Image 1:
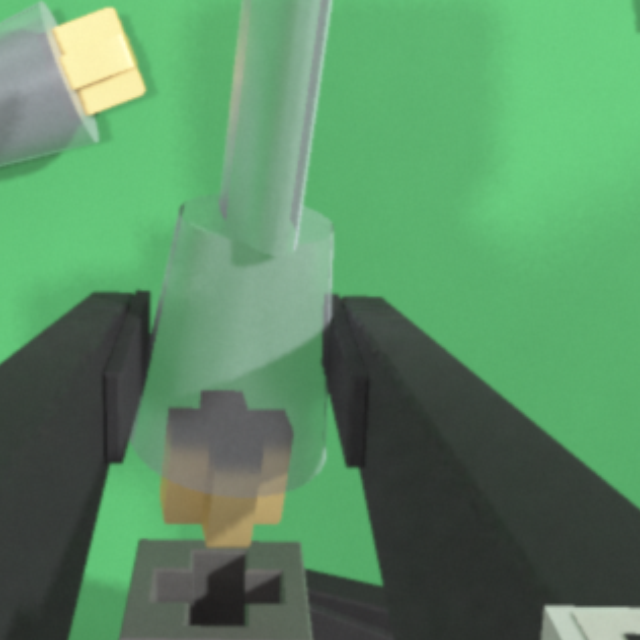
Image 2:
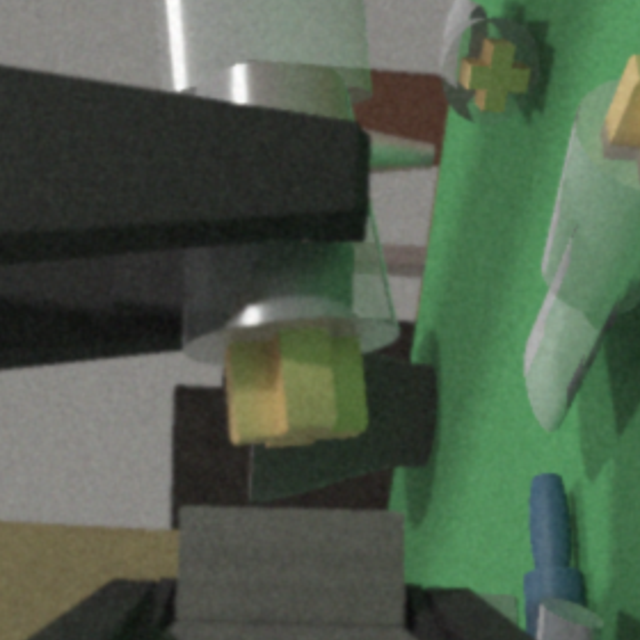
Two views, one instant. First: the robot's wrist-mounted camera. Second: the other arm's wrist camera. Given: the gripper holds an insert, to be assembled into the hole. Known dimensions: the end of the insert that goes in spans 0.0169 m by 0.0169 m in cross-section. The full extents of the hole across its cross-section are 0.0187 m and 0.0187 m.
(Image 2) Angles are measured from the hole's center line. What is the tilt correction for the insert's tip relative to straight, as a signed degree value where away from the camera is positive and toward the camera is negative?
-6°

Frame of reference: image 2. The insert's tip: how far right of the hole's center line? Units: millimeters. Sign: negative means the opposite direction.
0.6

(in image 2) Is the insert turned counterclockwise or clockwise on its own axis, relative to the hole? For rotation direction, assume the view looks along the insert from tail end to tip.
Counterclockwise

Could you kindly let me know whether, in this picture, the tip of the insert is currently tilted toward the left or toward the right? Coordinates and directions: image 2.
The tip is tilted toward the right.

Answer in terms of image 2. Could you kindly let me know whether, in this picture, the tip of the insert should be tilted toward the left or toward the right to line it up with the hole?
The tip should be tilted toward the left.

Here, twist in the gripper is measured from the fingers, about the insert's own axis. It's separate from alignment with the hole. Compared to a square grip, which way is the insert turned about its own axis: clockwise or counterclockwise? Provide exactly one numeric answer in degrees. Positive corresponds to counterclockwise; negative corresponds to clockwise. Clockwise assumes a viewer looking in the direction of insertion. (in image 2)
10
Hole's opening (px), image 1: [217, 585]
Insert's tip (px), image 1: [218, 511]
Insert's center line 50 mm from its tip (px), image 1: [261, 178]
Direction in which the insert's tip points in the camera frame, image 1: [-0.11, 0.94, 0.33]
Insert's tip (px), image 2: [299, 437]
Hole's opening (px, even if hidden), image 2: [292, 525]
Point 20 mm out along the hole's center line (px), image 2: [295, 373]
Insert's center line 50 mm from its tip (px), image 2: [265, 57]
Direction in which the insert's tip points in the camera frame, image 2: [0.09, 1.00, -0.03]
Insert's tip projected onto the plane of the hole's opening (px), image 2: [297, 525]
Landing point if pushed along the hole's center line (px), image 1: [218, 582]
